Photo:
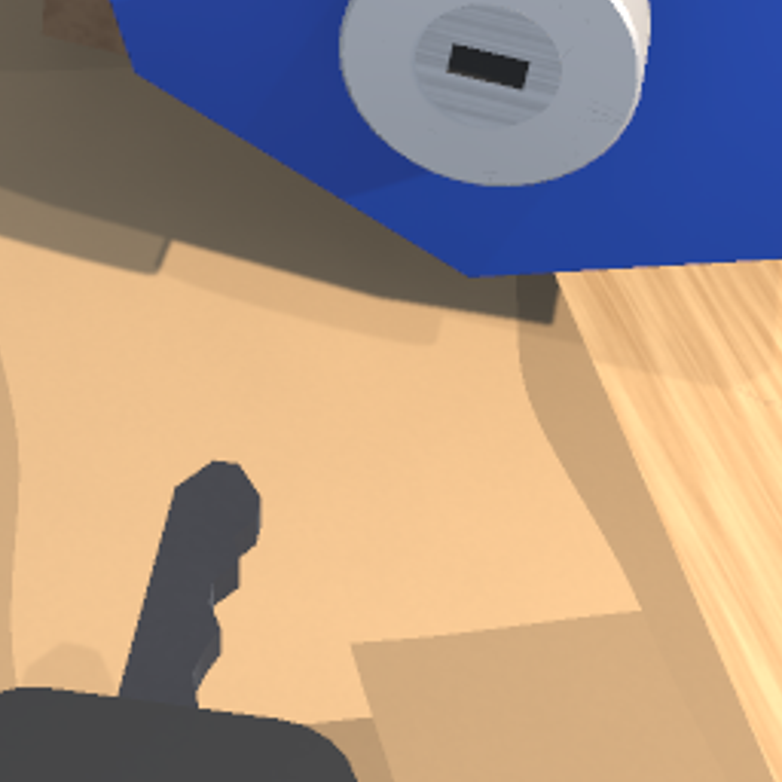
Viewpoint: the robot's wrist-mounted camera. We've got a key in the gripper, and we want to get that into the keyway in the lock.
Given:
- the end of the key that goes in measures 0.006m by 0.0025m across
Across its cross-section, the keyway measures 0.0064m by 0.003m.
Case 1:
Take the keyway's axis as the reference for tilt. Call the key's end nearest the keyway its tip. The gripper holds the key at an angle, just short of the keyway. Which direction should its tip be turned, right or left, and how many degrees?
Right, 3 degrees
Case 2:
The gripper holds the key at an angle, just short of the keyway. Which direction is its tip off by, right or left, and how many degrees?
Left, 3 degrees
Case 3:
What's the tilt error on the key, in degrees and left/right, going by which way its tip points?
3° left
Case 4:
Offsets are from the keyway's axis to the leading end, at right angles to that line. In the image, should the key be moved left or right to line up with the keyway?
Right
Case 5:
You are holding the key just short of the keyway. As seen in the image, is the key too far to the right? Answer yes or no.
No
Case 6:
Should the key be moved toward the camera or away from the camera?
toward the camera
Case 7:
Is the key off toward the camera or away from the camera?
away from the camera
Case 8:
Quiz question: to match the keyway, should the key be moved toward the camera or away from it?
Toward it
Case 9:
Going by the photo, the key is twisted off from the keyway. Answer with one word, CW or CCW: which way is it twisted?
CCW
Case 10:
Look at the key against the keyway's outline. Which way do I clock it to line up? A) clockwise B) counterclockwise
A
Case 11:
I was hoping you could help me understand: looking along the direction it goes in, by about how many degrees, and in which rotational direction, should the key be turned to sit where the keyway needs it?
7° clockwise
